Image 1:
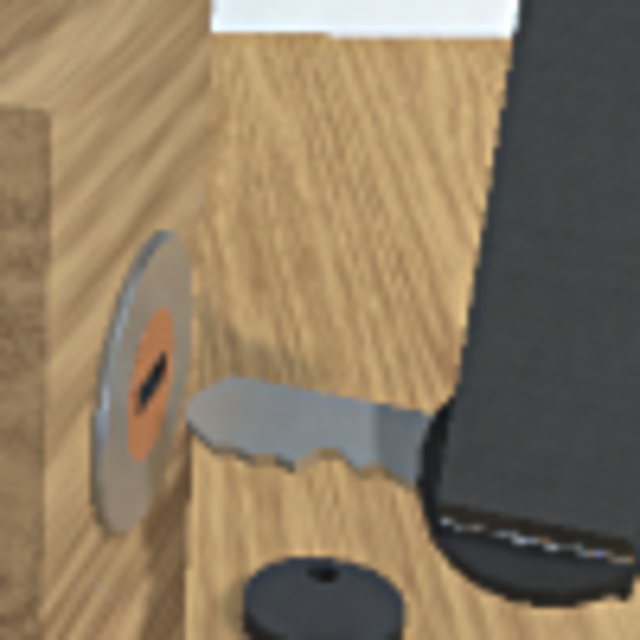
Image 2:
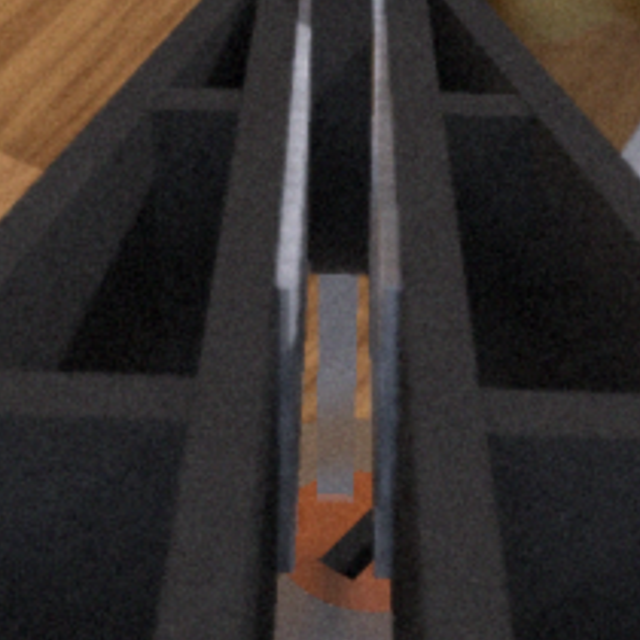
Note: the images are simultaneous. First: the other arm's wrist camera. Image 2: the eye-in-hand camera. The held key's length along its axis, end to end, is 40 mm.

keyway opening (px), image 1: (150, 384)
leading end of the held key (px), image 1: (189, 412)
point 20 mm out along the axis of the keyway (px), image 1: (380, 428)
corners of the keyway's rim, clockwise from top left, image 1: (165, 348), (164, 379), (136, 420), (137, 389)
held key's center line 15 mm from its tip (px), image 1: (360, 446)
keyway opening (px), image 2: (368, 537)
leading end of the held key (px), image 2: (335, 490)
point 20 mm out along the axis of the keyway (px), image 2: (374, 299)
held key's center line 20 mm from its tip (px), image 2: (338, 246)
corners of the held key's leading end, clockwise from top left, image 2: (318, 478), (352, 479), (352, 502), (317, 500)
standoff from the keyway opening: 3.4 mm
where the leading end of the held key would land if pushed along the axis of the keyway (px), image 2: (334, 527)
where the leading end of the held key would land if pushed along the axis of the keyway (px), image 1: (152, 405)
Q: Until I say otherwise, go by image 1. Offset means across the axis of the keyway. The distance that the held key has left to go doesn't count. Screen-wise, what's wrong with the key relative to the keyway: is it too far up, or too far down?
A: It's too far down on the screen.
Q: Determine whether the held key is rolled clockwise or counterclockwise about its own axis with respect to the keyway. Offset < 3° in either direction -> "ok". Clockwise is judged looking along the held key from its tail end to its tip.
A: counterclockwise
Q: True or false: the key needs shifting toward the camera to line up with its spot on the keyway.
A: True
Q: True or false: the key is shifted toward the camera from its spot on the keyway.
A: False
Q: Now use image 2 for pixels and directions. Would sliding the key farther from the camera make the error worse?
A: Yes
